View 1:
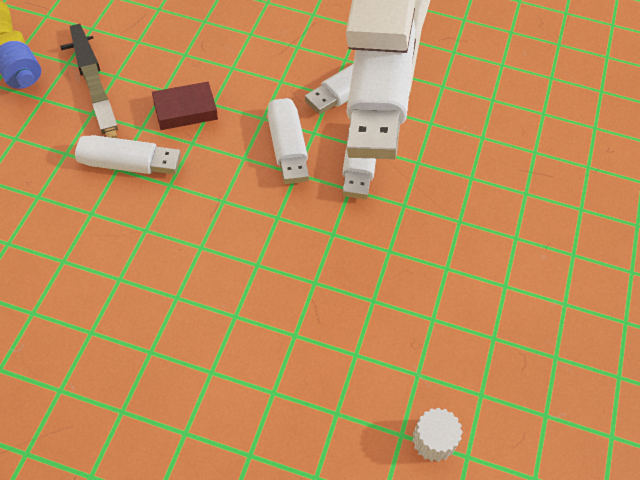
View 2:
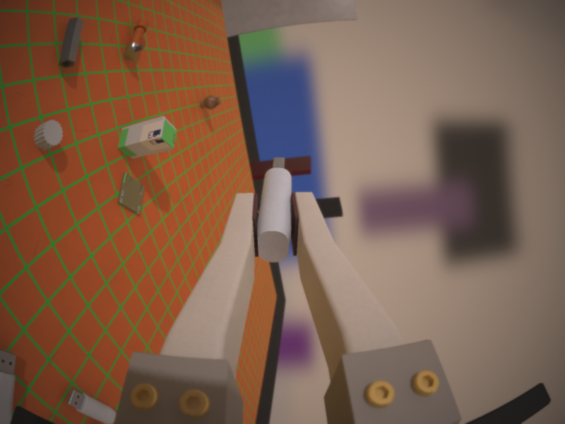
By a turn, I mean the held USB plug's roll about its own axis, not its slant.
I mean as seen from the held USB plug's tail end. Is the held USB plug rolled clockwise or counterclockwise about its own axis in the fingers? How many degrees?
0 deg

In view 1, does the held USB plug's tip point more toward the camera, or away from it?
toward
